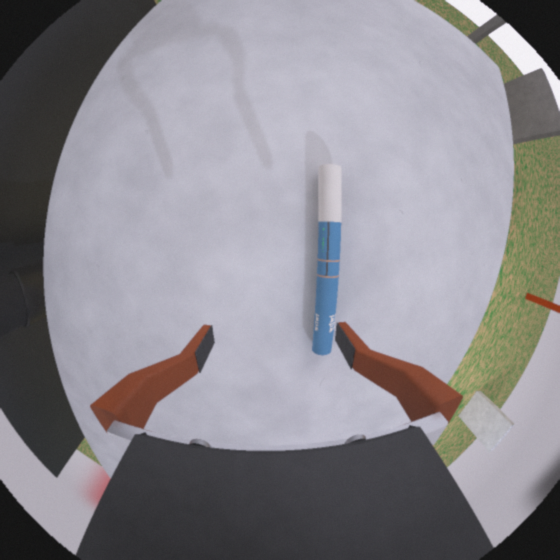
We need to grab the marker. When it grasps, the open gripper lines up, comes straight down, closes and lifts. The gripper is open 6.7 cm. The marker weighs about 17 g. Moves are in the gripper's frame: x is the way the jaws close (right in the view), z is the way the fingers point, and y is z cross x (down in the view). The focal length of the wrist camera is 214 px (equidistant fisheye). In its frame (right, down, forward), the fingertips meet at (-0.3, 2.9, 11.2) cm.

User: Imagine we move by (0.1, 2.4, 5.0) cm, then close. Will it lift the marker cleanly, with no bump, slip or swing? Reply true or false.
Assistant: false

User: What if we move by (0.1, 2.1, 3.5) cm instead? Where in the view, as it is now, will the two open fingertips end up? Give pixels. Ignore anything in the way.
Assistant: (230, 337) and (322, 335)

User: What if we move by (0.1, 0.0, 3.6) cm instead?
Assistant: (228, 310) and (323, 308)

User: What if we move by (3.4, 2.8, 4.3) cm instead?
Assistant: (275, 340) and (357, 335)
